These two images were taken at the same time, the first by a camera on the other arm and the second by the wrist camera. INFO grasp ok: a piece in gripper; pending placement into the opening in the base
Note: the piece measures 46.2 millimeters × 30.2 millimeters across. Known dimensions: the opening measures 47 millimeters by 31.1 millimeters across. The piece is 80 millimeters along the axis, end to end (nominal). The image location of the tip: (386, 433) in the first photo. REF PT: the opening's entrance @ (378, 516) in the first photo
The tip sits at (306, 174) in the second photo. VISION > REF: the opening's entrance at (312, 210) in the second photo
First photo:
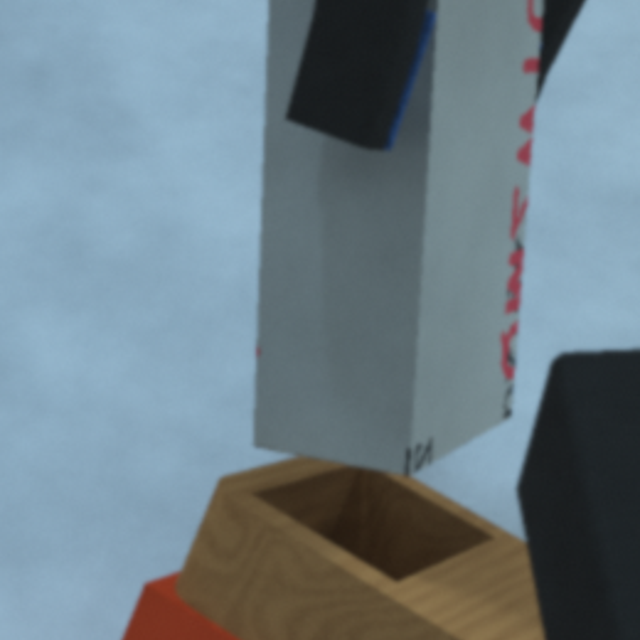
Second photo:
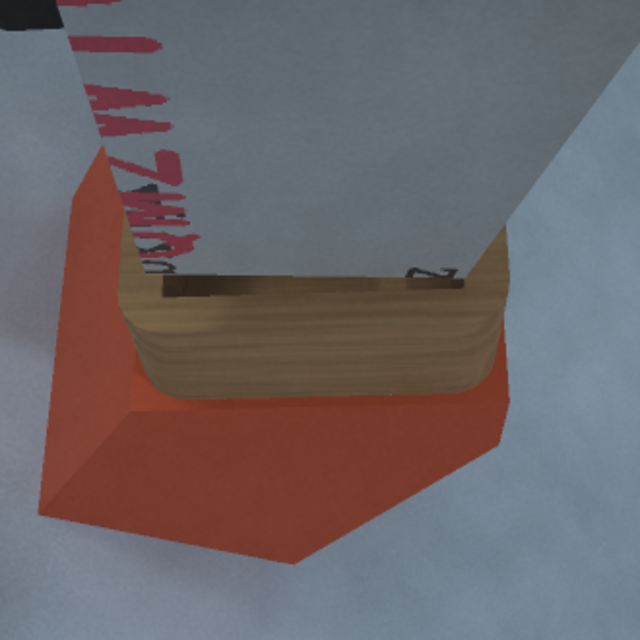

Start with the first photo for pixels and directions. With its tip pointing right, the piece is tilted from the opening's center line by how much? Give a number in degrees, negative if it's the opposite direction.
20
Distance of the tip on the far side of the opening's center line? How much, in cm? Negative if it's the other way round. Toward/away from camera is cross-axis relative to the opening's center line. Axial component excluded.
0.17
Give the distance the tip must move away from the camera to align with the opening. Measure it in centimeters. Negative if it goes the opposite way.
-0.17
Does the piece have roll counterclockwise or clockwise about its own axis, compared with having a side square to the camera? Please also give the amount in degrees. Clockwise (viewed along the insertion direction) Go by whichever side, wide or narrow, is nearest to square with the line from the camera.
clockwise, 25 deg
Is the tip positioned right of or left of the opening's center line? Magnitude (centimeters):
left, 0.49 cm
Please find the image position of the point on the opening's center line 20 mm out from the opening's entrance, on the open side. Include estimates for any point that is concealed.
(421, 421)
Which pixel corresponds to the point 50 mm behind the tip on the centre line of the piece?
(402, 159)
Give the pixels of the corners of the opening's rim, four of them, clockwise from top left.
(250, 493), (362, 461), (495, 537), (397, 582)
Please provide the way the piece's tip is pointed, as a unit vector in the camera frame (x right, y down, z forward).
[-0.02, 0.97, 0.25]
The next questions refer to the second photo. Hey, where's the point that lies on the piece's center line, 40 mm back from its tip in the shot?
(327, 33)
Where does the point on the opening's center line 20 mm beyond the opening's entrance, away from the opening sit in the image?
(304, 120)
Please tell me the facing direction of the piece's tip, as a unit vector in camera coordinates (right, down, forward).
[-0.04, 0.05, 1.00]
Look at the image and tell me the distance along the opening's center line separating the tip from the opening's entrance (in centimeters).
1.49 cm
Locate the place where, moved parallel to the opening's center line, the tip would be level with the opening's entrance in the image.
(311, 237)
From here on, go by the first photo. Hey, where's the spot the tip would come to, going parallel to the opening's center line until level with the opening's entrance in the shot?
(355, 503)
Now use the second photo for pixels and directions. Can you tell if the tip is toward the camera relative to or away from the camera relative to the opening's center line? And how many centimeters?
toward, 0.52 cm
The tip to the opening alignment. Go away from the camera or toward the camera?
away
